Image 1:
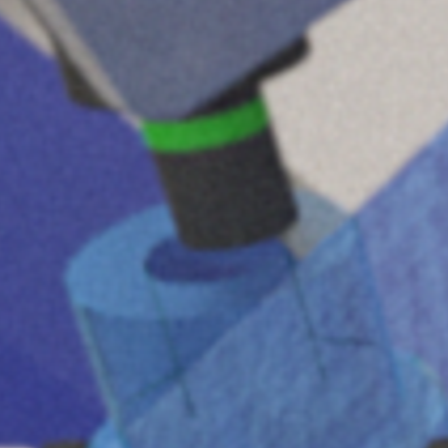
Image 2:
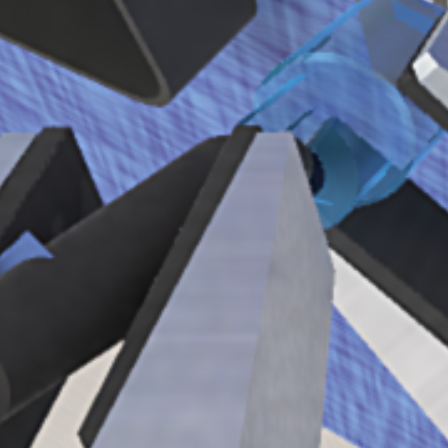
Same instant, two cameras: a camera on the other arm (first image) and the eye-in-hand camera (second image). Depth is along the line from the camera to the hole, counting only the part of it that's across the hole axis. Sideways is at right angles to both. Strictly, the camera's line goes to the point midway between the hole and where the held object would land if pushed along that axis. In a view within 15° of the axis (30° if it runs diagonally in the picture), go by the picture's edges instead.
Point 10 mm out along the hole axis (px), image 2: [231, 227]

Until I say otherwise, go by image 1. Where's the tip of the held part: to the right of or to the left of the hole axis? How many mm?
1.1 mm right

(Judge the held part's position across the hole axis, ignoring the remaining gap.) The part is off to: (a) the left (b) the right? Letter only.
b

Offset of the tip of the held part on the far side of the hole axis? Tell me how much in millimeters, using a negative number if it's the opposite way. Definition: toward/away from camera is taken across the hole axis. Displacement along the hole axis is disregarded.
0.4
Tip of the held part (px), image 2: [286, 158]
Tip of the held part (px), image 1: [241, 230]
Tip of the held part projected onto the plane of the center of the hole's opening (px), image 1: [244, 239]

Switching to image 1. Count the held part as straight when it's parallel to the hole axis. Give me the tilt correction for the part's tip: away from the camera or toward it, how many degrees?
Away from the camera, 7°

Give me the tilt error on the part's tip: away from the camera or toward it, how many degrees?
Toward the camera, 7°
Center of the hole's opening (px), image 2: [291, 171]
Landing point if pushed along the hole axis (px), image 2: [289, 156]
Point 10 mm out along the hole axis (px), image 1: [140, 10]
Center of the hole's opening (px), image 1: [214, 250]
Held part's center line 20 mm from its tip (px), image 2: [120, 269]
